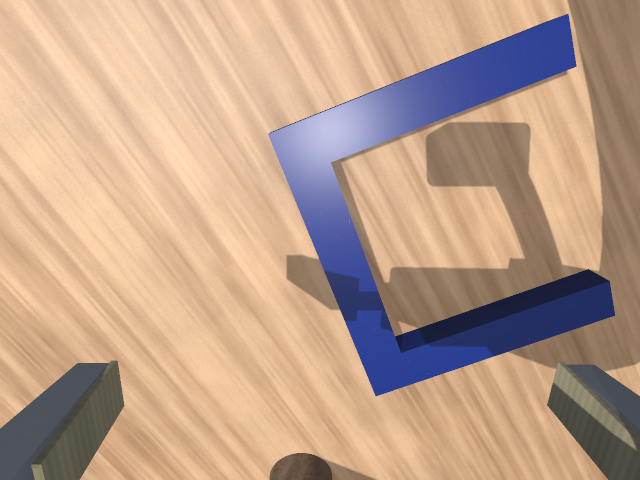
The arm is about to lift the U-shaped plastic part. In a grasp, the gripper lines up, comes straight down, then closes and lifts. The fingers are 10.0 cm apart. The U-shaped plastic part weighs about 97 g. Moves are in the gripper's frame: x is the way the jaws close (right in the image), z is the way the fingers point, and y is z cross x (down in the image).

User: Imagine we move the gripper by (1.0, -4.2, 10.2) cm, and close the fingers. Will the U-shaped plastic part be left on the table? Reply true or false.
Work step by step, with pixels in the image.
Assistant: Open fingertips: (234, 149) and (459, 155)
Their height above the table: 0.6 cm
Way in: clear.
The fingers overlap it by 0.9 cm from their tips.
Width at the pads: 2.4 cm
Once gripped, the pads press on it about 15° from head-on.
Weight: about 97 g
Center of mass: (421, 239), 6.2 cm horizontally from the middle of where it's gripped
The pads can hold that.
Answer: false

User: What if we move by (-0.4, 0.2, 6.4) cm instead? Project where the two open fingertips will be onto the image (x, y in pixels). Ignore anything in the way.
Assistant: (184, 277) and (442, 280)

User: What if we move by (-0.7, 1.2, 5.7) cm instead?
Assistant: (172, 310) and (438, 313)

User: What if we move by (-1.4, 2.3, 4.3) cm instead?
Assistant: (143, 356) and (428, 358)

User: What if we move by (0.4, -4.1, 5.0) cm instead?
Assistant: (189, 170) and (500, 178)
